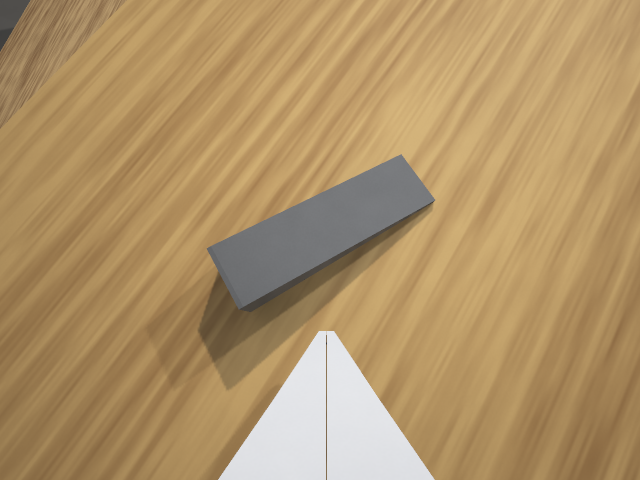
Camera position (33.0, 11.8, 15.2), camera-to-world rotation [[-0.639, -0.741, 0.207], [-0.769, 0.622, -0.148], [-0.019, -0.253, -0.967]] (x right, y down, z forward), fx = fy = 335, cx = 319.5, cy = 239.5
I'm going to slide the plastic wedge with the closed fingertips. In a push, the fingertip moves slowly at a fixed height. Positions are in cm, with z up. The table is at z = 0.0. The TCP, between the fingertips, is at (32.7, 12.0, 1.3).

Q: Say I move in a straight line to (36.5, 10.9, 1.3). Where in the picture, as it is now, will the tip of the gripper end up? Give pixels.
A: (290, 248)

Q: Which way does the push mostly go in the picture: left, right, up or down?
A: up

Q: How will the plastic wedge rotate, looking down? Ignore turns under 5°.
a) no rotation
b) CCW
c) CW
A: c

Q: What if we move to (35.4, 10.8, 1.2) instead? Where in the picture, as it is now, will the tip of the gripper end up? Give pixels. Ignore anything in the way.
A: (307, 267)

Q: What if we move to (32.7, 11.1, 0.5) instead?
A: (343, 322)
